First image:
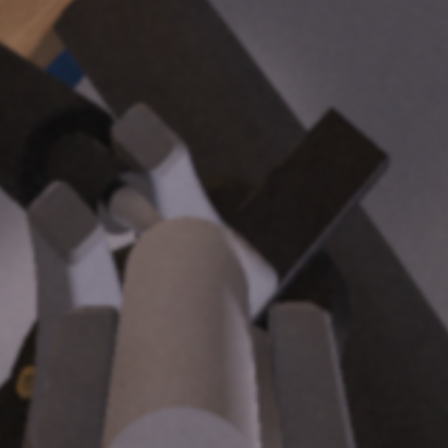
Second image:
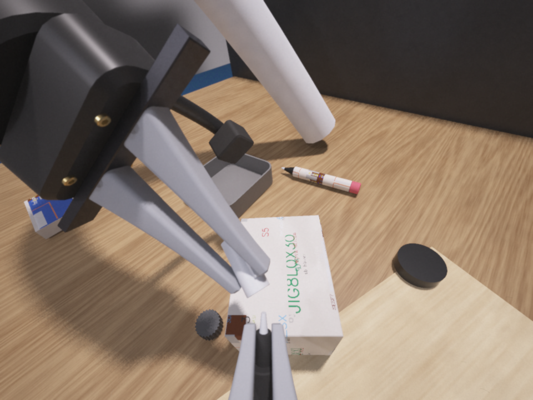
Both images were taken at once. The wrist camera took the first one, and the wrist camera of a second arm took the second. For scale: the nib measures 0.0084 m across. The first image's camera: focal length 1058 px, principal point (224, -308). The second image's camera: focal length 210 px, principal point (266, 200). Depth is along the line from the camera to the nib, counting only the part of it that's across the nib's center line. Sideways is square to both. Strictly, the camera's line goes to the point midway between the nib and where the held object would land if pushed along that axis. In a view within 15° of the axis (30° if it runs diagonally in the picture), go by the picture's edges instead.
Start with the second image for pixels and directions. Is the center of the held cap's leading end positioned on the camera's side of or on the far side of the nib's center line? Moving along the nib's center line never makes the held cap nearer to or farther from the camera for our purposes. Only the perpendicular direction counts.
Far side

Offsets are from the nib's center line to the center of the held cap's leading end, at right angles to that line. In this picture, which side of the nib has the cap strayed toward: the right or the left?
It has strayed toward the left.

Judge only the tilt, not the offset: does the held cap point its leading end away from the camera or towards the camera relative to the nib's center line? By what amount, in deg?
20° towards

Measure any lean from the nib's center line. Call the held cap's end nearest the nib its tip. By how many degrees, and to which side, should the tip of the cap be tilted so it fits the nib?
29° to the left

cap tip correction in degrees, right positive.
-29
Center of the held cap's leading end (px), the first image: (186, 275)
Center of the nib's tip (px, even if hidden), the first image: (164, 234)
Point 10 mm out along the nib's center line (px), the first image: (213, 272)
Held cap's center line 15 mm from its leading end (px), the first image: (183, 364)
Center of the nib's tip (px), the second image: (263, 312)
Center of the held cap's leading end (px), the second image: (258, 291)
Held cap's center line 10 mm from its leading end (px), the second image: (249, 273)
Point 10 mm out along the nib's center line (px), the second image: (263, 291)
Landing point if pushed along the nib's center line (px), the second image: (258, 310)
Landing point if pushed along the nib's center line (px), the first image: (141, 239)
